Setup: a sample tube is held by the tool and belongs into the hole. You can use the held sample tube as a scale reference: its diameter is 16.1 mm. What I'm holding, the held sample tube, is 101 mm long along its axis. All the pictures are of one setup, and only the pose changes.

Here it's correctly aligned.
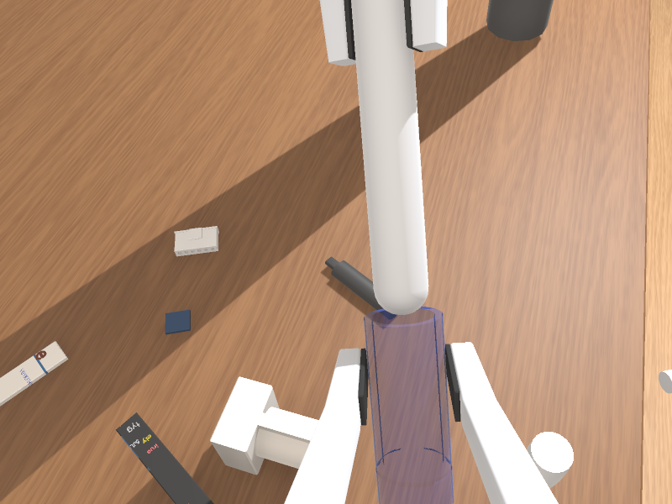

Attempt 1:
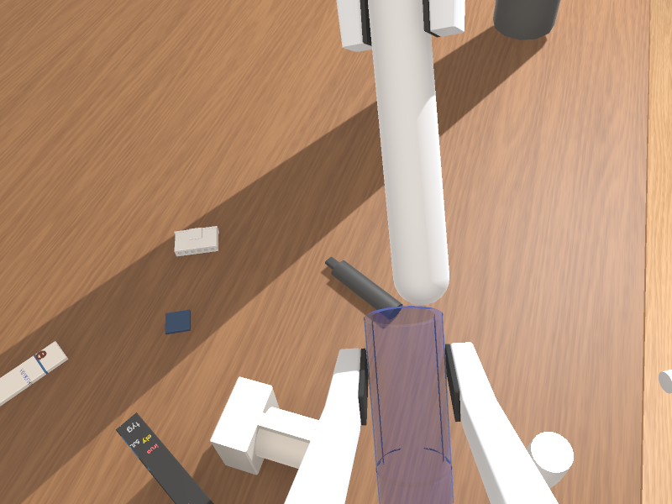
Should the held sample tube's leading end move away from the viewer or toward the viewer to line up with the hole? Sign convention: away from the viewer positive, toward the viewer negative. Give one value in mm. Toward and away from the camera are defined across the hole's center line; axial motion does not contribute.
2
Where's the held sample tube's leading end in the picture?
(423,303)
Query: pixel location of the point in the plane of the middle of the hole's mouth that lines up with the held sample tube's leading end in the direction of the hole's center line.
(424,316)

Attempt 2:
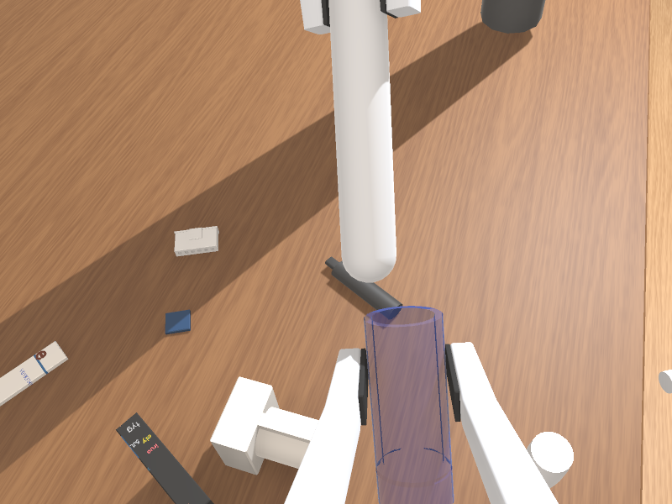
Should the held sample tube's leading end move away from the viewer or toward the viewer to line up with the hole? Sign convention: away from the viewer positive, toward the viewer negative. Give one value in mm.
0
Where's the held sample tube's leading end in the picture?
(370,281)
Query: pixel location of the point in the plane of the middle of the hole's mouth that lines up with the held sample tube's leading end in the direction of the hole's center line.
(372,317)

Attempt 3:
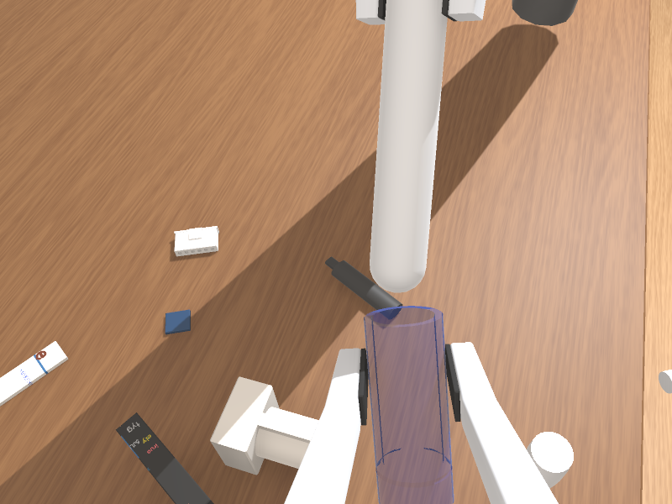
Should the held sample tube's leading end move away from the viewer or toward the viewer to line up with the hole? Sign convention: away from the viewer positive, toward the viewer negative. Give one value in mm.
4
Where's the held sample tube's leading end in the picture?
(395,291)
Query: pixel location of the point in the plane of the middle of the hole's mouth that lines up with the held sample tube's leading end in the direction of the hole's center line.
(397,319)

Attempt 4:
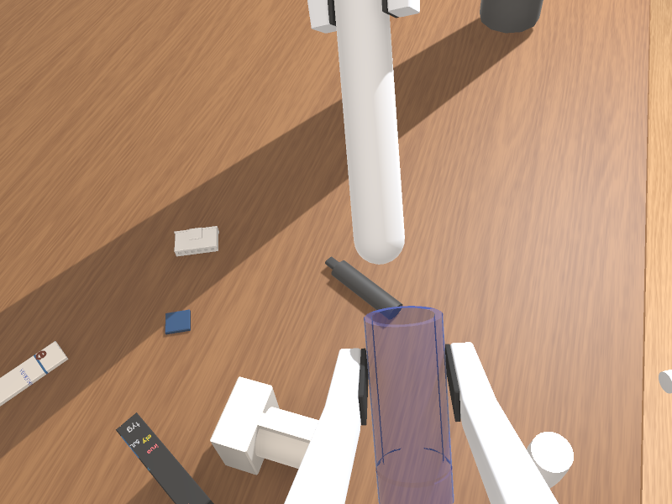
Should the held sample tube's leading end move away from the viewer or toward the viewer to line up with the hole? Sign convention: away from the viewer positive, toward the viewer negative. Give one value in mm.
-14
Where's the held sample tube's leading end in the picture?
(381,263)
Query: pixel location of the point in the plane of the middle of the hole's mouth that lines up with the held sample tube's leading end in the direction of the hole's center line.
(384,305)
